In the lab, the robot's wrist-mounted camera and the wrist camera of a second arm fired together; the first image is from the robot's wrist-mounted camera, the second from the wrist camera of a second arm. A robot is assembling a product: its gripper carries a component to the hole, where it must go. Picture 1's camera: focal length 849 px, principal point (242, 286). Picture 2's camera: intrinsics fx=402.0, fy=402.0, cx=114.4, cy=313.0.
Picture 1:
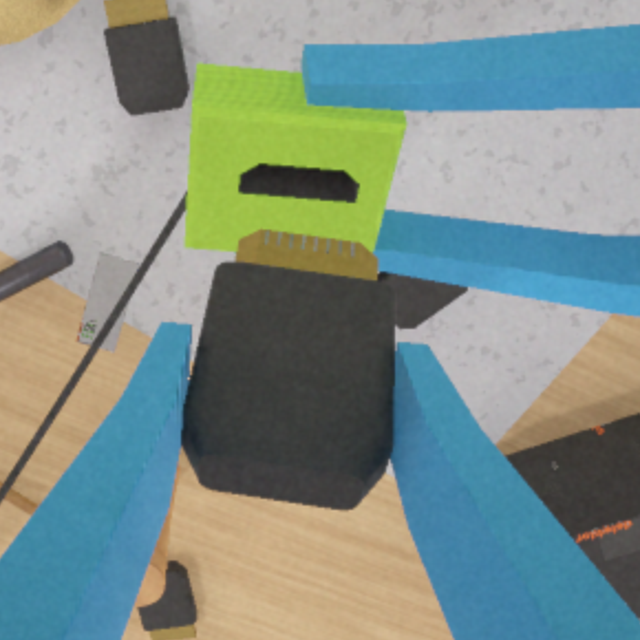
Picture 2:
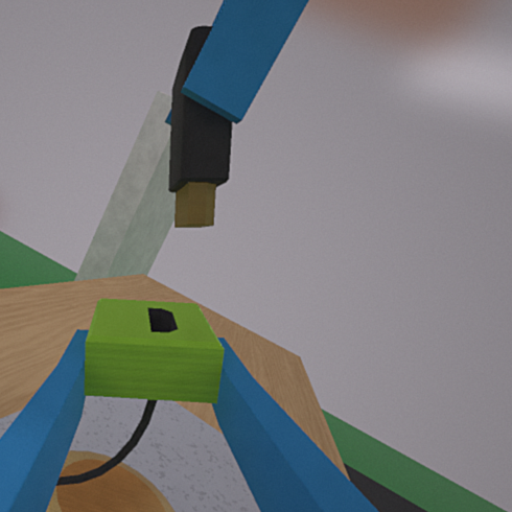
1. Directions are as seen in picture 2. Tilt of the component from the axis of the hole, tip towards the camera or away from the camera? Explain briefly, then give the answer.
Tip at (193, 226)
30 mm back along its center line: (199, 112)
If it were straight, that would be at (205, 109)
The difference has a component of 2.4 px away from the camera
At about 0.76 px/mm, that's 2.4 / 0.76 = 3.2 mm
Its back end leans asin(3.2 / 30) = 6° that way, so its tip points towards the camera
Answer: towards
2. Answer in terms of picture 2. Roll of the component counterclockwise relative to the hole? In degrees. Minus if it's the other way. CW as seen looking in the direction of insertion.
2
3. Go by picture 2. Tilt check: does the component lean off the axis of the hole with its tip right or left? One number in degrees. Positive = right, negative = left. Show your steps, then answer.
Tip at (193, 226)
30 mm back along its center line: (199, 112)
If it were straight, that would be at (205, 109)
The difference has a component of 5.8 px left
At about 3.85 px/mm, that's 5.8 / 3.85 = 1.5 mm
Its back end leans asin(1.5 / 30) = 3° that way, so its tip points right
Answer: 3
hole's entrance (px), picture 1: (299, 182)
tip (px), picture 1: (308, 250)
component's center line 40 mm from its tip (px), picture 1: (283, 447)
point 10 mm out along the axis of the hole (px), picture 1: (301, 214)
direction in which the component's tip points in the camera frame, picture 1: [0.14, -0.71, 0.69]
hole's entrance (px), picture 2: (162, 319)
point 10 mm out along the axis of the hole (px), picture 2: (164, 287)
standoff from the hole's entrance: 27.8 mm
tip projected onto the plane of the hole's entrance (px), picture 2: (183, 320)
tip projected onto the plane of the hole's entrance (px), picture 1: (303, 155)
